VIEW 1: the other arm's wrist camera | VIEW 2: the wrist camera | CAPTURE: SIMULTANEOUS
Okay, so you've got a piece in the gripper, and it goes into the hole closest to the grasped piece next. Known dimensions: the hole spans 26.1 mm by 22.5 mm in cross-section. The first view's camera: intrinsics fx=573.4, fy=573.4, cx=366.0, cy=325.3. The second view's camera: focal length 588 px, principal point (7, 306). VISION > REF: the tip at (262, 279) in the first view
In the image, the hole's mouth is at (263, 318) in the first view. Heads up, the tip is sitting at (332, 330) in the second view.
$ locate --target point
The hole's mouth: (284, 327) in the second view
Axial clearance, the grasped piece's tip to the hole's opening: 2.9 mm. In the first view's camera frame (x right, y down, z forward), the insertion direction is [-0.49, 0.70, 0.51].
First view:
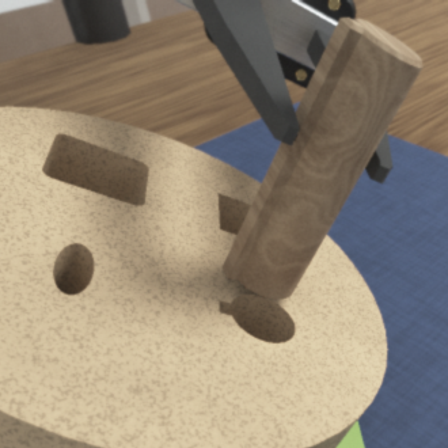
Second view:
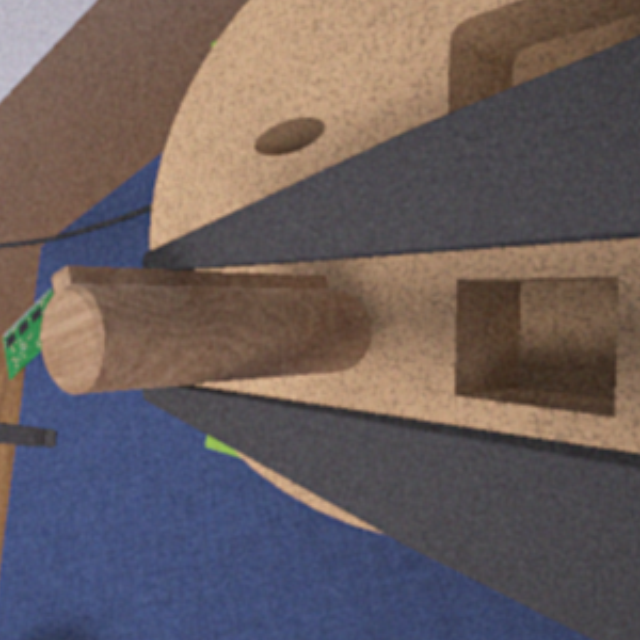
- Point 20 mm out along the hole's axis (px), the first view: (289, 271)
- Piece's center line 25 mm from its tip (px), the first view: (293, 221)
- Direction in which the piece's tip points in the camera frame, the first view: [-0.49, 0.70, 0.51]
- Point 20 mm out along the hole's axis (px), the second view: (236, 329)
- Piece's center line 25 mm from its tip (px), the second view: (269, 332)
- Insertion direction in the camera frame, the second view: [0.89, 0.00, 0.46]
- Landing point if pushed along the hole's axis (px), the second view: (339, 330)
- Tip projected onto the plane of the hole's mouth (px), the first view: (259, 285)

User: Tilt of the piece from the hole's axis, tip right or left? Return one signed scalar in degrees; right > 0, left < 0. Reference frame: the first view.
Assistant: 0

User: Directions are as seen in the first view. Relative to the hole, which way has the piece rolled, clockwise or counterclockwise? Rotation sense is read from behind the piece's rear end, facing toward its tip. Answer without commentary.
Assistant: Counterclockwise

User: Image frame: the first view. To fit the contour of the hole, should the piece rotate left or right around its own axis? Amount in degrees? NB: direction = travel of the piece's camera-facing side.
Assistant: 17° left

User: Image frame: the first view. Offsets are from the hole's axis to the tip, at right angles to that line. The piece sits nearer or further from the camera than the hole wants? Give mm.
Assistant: Further, 15.6 mm.
